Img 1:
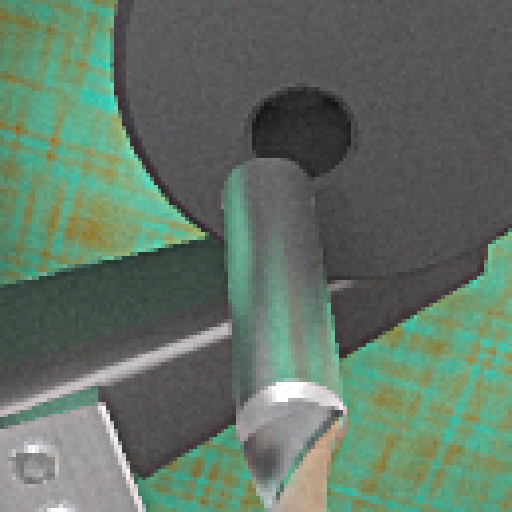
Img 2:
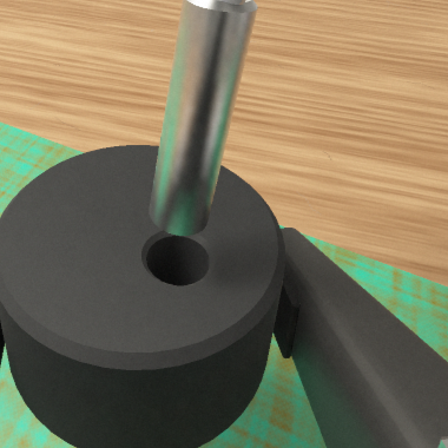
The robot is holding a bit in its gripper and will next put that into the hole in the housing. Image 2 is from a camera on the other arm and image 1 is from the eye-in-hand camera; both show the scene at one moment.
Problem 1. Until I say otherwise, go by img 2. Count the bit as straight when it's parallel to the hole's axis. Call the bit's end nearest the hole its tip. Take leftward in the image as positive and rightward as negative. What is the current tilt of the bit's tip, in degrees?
6°
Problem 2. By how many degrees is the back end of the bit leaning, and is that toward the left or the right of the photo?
6°, toward the right.
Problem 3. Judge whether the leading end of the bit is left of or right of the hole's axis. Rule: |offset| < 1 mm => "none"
none
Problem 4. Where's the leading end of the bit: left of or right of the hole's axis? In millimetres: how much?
0.3 mm left
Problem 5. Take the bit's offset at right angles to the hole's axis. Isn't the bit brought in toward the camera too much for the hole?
Yes
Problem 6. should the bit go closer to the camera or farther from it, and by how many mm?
farther from the camera, 3.5 mm
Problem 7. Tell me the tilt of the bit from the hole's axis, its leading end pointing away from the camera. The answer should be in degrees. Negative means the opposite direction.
-1
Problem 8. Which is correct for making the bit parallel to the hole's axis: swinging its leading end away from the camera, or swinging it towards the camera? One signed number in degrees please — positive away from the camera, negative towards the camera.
1
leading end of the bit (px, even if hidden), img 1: (267,189)
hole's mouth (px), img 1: (301,139)
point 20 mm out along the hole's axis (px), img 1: (313,243)
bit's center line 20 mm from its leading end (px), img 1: (282,334)
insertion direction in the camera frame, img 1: [-0.08, -0.42, 0.90]
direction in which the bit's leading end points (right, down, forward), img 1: [-0.11, -0.52, 0.85]
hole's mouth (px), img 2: (178,255)
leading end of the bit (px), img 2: (177,218)
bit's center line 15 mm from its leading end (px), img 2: (196,122)
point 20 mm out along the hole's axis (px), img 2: (183,144)
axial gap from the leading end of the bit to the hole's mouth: 10.5 mm
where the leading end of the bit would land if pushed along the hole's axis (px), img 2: (174,274)
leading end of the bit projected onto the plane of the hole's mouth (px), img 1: (264,138)
